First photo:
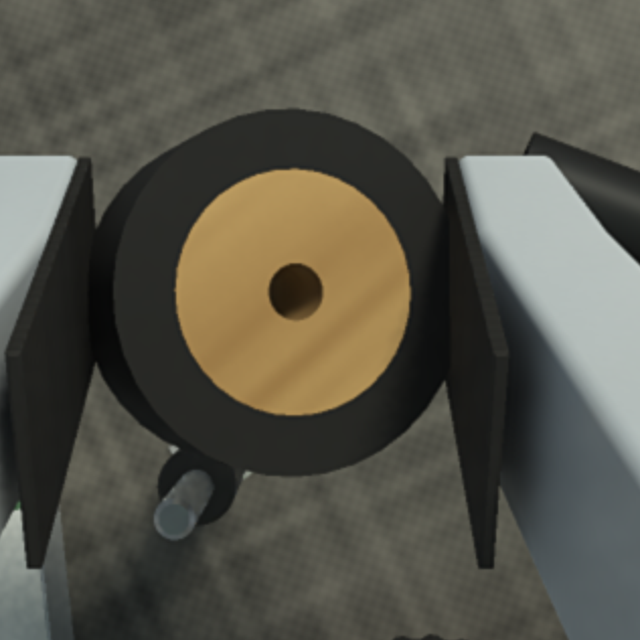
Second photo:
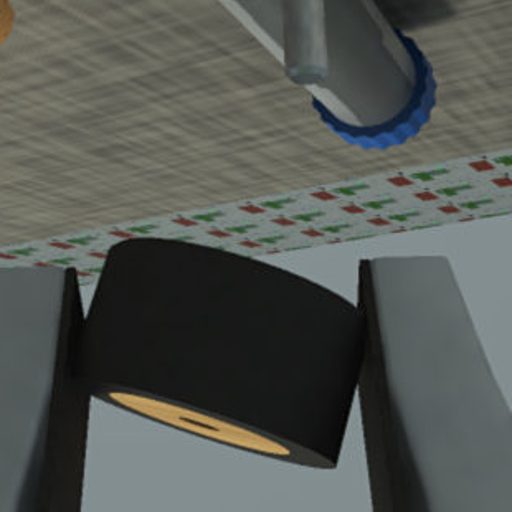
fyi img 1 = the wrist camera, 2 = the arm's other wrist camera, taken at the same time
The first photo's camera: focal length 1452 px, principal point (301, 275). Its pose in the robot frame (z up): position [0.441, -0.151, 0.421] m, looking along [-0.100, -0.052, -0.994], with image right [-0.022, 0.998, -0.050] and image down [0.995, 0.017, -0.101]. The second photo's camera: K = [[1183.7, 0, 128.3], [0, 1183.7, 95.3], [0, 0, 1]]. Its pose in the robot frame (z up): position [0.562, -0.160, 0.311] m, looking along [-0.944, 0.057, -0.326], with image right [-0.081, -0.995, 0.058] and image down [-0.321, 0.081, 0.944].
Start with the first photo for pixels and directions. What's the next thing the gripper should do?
Swing the gripped roller's rear end 18° left, pivoting on its leading end. Shift the gripped roller 8 mm left and 22 mm toward the bottom of the picture. Then slide it straight on.
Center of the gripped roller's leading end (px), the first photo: (243, 297)
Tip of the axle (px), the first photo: (174, 519)
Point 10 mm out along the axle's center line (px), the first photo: (164, 532)
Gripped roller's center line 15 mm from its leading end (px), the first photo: (293, 292)
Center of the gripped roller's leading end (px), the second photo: (238, 285)
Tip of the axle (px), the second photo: (307, 79)
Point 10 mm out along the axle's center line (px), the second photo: (313, 175)
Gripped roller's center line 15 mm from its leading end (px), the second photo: (200, 417)
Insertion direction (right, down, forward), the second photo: [0.00, -0.93, 0.38]
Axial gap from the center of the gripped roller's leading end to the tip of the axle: 15 mm
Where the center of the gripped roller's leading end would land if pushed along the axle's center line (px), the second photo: (234, 156)
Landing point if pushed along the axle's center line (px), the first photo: (249, 300)
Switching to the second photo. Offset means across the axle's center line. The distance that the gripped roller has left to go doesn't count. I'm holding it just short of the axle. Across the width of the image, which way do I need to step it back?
To the right.
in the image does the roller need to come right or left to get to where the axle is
right
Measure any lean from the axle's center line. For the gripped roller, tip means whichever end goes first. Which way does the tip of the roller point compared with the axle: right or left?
Right
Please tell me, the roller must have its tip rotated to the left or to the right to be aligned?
To the left.
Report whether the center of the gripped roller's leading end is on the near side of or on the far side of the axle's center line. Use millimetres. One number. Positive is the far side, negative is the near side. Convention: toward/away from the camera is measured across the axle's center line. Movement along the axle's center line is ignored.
22
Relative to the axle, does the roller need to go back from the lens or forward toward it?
Forward toward the lens, 22 mm.
